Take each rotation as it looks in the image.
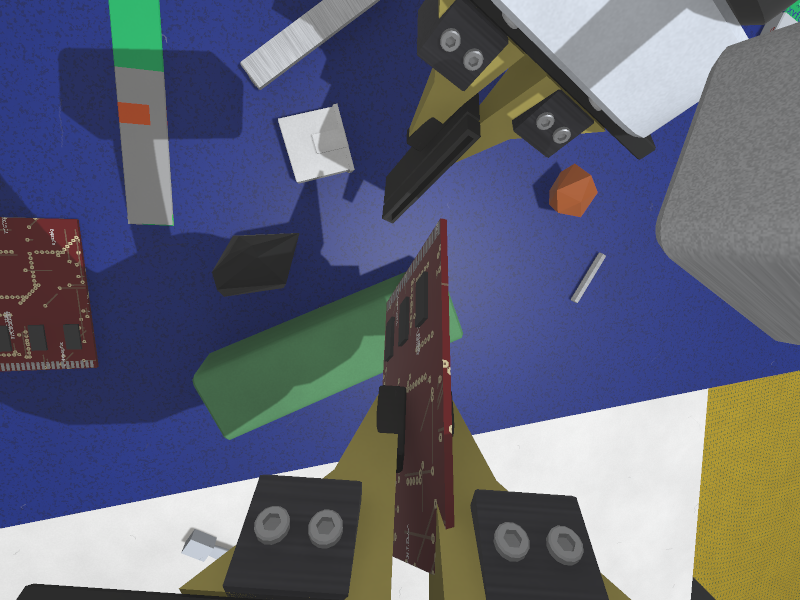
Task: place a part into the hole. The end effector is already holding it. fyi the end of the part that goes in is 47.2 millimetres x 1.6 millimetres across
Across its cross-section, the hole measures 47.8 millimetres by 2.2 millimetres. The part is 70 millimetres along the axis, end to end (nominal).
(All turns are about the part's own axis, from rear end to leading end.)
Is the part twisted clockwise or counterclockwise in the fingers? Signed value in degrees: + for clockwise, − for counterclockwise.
+15
